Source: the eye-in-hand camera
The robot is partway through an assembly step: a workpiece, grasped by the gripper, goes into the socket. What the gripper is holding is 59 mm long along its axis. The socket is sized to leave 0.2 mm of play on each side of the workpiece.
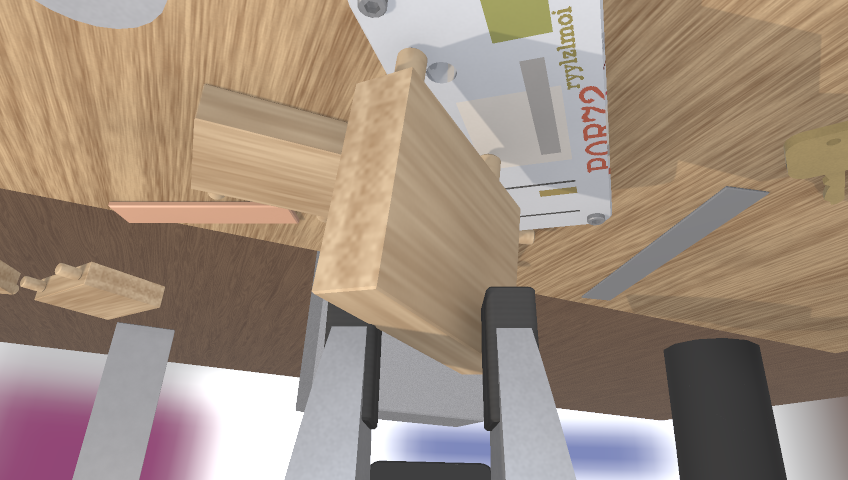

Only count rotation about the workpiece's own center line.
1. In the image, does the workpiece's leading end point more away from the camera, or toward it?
Away
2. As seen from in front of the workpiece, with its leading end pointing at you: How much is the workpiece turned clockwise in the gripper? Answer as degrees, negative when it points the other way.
29
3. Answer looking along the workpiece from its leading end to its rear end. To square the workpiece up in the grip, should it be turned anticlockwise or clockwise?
Anticlockwise
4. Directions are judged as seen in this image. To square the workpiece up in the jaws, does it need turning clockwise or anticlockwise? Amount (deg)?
29 deg clockwise
